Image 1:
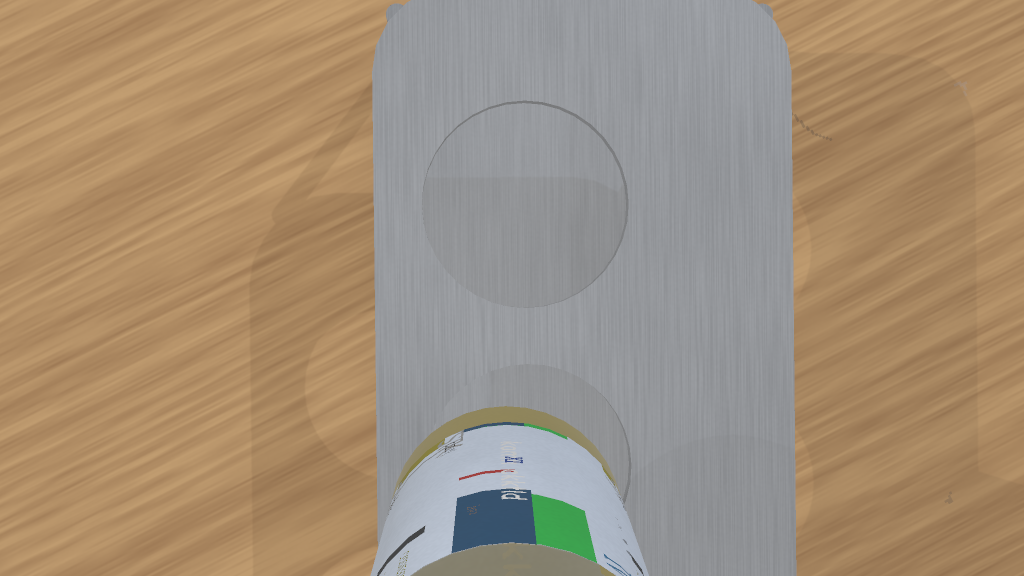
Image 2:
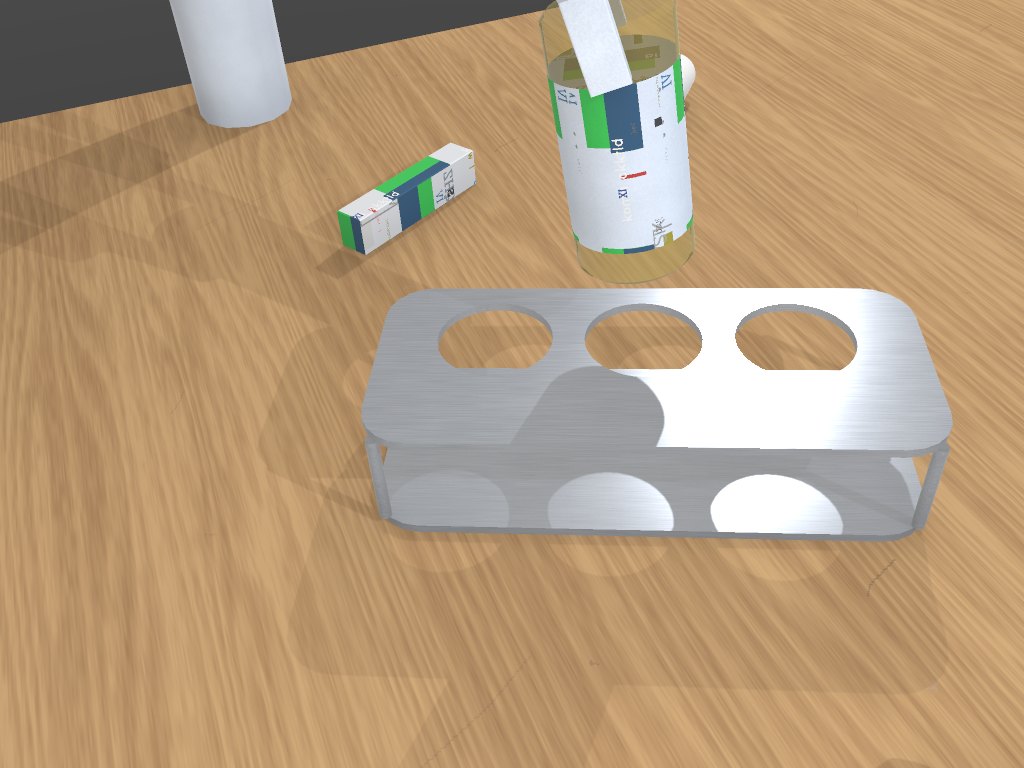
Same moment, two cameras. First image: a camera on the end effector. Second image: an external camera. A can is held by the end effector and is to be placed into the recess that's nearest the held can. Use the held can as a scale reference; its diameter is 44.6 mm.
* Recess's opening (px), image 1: (528, 467)
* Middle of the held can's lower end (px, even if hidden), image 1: (506, 515)
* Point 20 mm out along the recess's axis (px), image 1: (535, 482)
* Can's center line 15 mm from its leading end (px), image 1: (507, 543)
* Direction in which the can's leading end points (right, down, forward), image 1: [-0.01, -0.14, 0.99]
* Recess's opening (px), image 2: (643, 338)
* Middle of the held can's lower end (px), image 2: (636, 254)
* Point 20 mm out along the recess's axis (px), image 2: (645, 298)
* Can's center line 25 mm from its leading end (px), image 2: (629, 195)
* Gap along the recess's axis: 36 mm
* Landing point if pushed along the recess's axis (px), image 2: (633, 328)
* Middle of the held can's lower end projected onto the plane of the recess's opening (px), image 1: (498, 484)
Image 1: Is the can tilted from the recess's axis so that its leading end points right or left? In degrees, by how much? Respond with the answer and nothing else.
2.1 degrees right
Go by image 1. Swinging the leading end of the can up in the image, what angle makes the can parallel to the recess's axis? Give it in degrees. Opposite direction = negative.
-7.5
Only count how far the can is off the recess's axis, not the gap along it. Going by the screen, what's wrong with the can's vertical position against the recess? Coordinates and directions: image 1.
It's low
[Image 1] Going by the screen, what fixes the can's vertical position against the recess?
Bring it higher
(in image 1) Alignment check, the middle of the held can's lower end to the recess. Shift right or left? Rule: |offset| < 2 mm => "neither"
Right
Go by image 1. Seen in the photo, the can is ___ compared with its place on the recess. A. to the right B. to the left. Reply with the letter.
B
